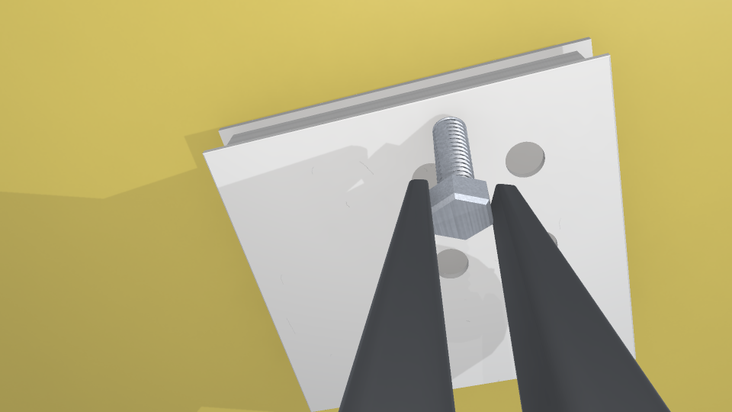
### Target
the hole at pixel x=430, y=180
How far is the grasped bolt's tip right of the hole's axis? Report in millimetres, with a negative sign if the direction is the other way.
6.1
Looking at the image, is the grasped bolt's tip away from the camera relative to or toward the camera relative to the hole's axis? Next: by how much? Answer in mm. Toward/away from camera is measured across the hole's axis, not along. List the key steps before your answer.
Leading end at (449, 129), hole at (430, 180)
Gap along the axis ≈ 1.3 mm
Pushed straight in, it lands at (448, 127)
Its miss has a component of 49.6 px toward the camera
Scale that way ≈ 3.89 px/mm
Offset = 49.6 / 3.89 = 12.8 mm
Answer: Toward, 12.8 mm
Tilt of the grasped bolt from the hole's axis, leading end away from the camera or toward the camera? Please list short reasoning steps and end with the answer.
If it were straight, the grasped bolt would be seen about 21° from end-on
It's seen about 40° from end-on
Its rear end leans 40 - 21 = 19° away from the camera, so its leading end points toward the camera
Answer: Toward
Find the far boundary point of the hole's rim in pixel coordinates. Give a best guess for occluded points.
(433, 197)
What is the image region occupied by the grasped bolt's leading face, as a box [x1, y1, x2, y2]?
[432, 116, 466, 142]
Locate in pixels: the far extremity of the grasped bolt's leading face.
(451, 142)
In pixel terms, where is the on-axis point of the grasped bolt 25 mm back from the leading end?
(459, 208)
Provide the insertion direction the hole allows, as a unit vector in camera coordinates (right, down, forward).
[0.05, -0.48, 0.88]
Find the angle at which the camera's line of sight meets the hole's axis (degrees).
26 degrees
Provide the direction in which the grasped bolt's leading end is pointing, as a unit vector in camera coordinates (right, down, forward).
[0.01, -0.73, 0.68]
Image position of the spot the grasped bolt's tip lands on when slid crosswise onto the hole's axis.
(431, 182)
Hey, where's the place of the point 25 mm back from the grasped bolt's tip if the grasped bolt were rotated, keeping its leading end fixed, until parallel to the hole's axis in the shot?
(458, 175)
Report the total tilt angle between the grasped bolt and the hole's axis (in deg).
19 degrees
